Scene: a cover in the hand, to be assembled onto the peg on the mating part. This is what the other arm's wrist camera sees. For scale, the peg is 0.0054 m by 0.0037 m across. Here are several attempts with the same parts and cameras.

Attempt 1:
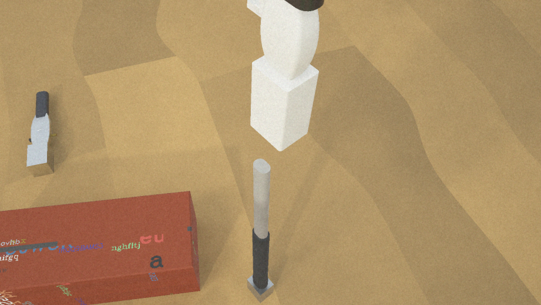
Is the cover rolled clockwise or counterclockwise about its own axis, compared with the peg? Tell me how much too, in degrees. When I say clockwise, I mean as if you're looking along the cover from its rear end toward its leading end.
1° counterclockwise
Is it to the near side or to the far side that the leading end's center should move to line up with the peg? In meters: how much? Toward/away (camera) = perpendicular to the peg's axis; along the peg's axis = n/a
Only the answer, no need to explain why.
0.002 m to the far side

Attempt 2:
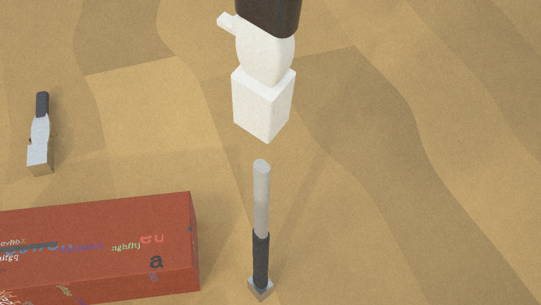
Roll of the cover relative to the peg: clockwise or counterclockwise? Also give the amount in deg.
14° counterclockwise
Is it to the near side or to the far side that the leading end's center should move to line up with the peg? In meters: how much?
0.003 m to the near side

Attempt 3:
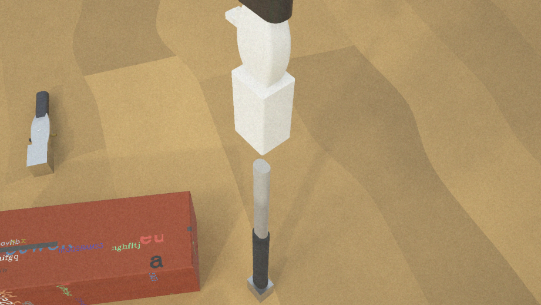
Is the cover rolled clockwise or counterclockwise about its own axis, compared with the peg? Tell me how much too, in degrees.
0°
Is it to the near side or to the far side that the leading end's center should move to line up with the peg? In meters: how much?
0.000 m

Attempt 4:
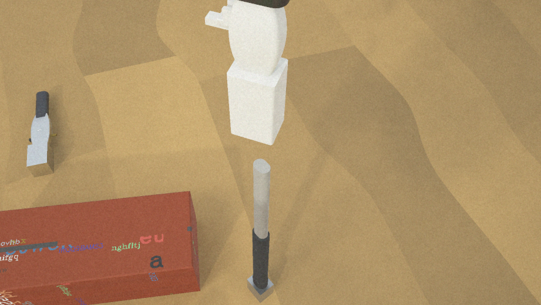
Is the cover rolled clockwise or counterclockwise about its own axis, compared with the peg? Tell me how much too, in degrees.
30° counterclockwise
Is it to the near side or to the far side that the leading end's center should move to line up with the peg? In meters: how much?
0.001 m to the near side

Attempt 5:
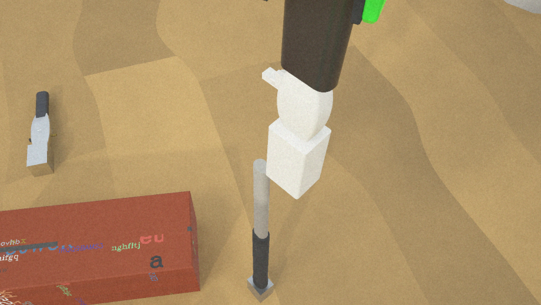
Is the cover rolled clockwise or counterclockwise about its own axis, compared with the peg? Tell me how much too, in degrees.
7° counterclockwise
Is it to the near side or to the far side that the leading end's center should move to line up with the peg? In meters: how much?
0.006 m to the far side

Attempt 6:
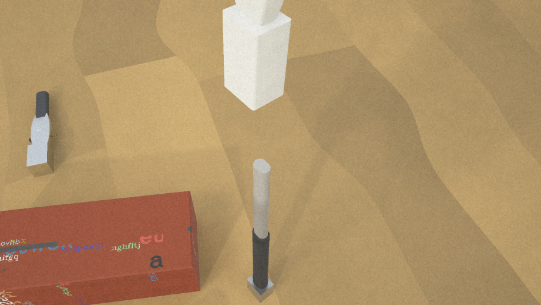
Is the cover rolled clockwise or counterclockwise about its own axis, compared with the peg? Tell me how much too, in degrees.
0°
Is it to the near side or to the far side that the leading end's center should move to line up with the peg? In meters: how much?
0.003 m to the near side

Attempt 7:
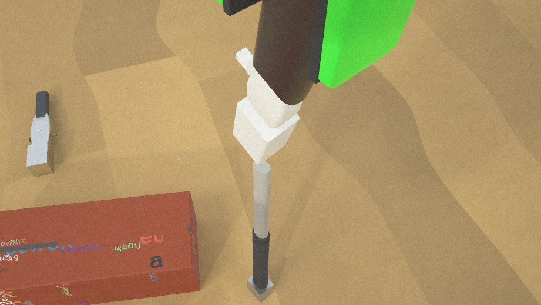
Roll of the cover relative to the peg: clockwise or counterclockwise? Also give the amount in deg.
0°
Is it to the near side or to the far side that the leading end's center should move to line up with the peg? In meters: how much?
0.001 m to the near side
